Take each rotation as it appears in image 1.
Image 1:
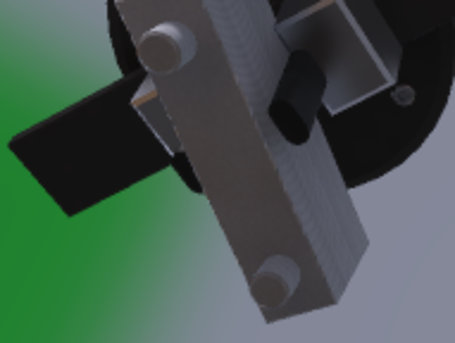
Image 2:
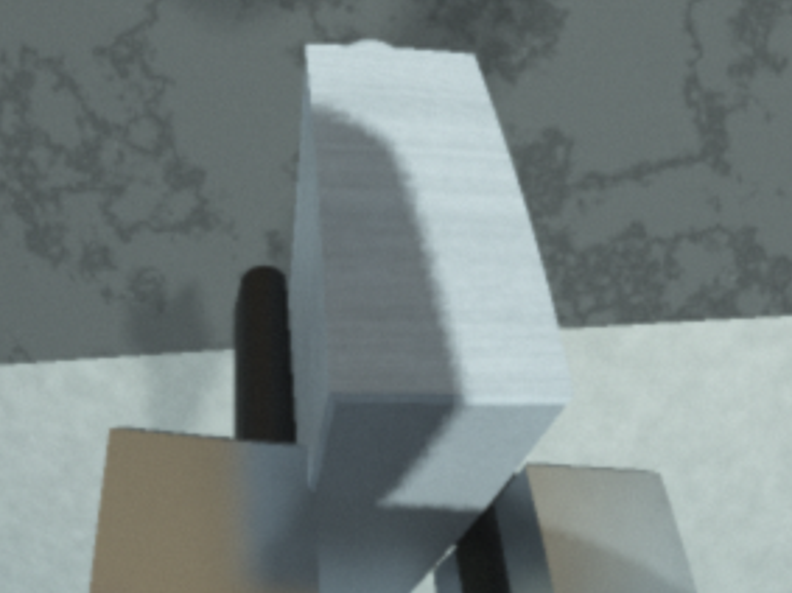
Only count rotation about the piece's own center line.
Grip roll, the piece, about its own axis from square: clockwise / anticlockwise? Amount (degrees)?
10 degrees clockwise
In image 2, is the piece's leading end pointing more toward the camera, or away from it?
Away
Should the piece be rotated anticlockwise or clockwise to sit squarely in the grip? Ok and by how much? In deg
10 degrees anticlockwise
